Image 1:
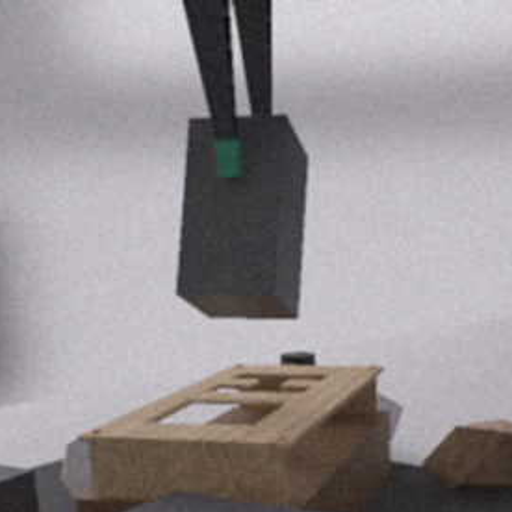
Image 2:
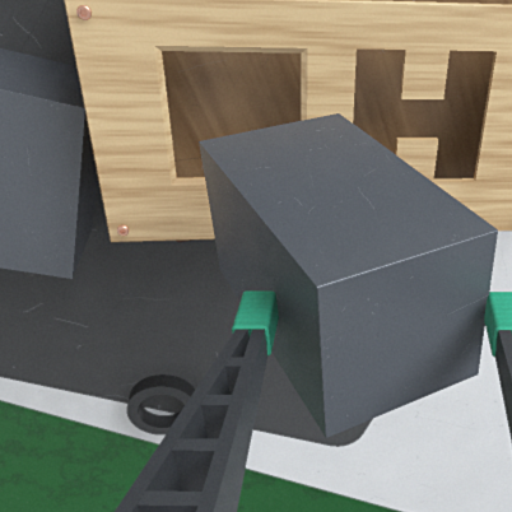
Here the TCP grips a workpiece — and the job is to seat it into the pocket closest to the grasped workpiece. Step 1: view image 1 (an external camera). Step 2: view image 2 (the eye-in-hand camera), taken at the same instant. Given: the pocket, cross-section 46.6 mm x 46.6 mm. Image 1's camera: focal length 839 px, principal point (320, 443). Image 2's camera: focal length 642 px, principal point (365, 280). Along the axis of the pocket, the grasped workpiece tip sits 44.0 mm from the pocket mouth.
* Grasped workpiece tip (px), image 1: (239, 308)
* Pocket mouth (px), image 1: (219, 410)
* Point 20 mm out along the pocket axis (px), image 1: (216, 366)
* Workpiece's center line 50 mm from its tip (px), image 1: (247, 198)
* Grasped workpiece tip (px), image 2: (277, 192)
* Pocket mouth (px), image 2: (236, 119)
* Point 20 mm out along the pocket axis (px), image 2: (235, 141)
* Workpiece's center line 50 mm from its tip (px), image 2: (352, 274)
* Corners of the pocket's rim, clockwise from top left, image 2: (160, 51), (301, 54), (301, 178), (176, 180)
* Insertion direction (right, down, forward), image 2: [-0.15, -0.56, 0.82]
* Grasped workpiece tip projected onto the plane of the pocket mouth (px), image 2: (273, 139)
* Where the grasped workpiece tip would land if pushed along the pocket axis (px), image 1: (245, 404)
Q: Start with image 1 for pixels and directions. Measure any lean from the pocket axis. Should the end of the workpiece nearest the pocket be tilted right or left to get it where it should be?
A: right
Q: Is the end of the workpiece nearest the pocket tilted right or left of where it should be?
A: left
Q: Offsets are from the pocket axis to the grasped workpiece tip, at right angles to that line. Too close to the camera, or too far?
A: Too far.
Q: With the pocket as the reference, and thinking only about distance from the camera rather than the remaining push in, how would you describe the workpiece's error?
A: Further from the camera than the target
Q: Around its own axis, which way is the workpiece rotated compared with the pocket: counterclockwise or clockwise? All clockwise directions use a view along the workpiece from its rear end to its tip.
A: Counterclockwise
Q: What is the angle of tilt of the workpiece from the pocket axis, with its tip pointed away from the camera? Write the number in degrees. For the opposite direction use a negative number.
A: -19
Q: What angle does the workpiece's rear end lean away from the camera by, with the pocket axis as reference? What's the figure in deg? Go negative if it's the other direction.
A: 19
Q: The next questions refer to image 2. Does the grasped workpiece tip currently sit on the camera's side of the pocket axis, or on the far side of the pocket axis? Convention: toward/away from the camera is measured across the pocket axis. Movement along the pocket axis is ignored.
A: Far side
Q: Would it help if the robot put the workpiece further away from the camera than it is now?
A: No
